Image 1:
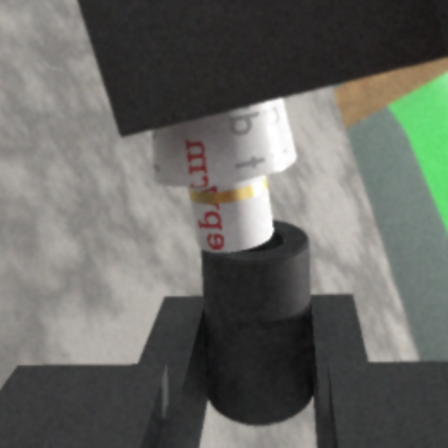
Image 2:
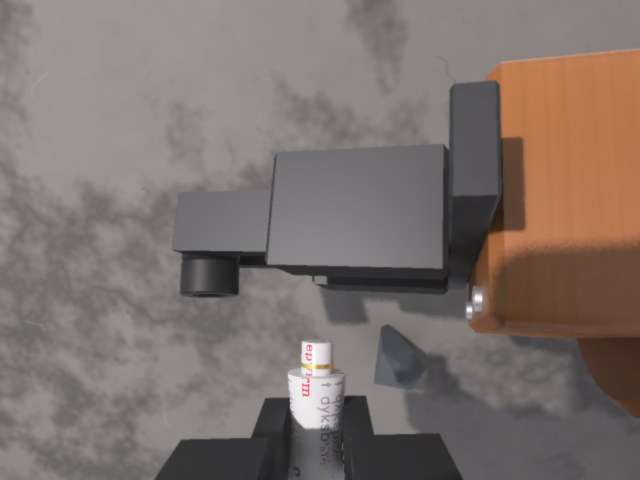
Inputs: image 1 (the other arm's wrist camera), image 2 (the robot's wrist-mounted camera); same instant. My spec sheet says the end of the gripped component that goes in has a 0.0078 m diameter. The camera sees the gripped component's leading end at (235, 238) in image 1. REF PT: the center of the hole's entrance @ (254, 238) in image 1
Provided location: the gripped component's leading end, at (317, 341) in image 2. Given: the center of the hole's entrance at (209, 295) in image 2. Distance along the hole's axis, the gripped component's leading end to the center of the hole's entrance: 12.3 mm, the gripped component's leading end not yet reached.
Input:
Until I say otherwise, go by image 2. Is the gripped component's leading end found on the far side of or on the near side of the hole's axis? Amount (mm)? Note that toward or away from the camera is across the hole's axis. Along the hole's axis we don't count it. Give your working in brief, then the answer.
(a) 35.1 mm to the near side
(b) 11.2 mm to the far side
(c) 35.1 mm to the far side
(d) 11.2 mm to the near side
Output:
Image 2: tip at (317, 341), hole at (209, 295)
Image 1: tip at (235, 238), hole at (254, 238)
Let g be the gap along the axis, d the offset away from image 2's camera, and s the offset to the right in image 2
s ≈ 27.4 mm
In image 2 it looks 10.9 mm out along the axis: 1.0 g + 0.09 d - 0.01 s = 10.9
In image 1 it looks -2.0 mm across the axis (right is positive): -0.9 d - 0.44 s = -2.0
Solving: g = 12.2 mm, d = -11.2 mm
=> d
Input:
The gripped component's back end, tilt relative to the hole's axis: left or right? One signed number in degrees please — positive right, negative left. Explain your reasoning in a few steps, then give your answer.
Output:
Tip at (317, 341)
30 mm back along its center line: (315, 470)
If it were straight, that would be at (319, 475)
The difference has a component of 2.3 px left
At about 4.27 px/mm, that's 2.3 / 4.27 = 0.5 mm
Its back end leans asin(0.5 / 30) = 1° that way, so its tip points right
=> -1
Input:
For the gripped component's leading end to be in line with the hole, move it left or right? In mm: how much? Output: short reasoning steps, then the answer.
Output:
Tip at (317, 341), hole at (209, 295)
Gap along the axis ≈ 12.3 mm
Pushed straight in, it lands at (317, 290)
Its miss has a component of 107.3 px right
Scale that way ≈ 3.91 px/mm
Offset = 107.3 / 3.91 = 27.4 mm
=> Left, 27.4 mm
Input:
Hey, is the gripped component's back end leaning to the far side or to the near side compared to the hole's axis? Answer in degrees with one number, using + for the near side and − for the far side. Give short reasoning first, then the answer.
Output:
If it were straight, the gripped component would be seen about 90° from end-on
It's seen about 97° from end-on
Its back end leans 97 - 90 = 7° to the far side, so its tip points to the near side
=> -7
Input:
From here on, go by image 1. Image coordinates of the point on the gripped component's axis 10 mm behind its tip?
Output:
(221, 140)
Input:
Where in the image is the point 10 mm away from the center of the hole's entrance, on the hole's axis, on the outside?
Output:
(252, 169)
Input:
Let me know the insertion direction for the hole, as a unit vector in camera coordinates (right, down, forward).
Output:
[0.04, 0.99, 0.13]
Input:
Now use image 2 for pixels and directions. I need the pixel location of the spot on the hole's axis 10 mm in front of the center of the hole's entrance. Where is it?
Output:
(208, 334)
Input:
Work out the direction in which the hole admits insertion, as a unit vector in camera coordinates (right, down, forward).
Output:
[-0.02, -0.98, 0.22]
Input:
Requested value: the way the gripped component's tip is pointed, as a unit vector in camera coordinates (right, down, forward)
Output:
[0.02, -0.99, 0.10]
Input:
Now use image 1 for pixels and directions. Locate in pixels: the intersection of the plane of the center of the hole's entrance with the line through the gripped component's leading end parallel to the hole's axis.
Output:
(239, 354)
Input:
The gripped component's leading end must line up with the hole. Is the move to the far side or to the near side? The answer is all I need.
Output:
Far side
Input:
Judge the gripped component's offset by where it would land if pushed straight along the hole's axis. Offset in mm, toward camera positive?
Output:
29.5 mm
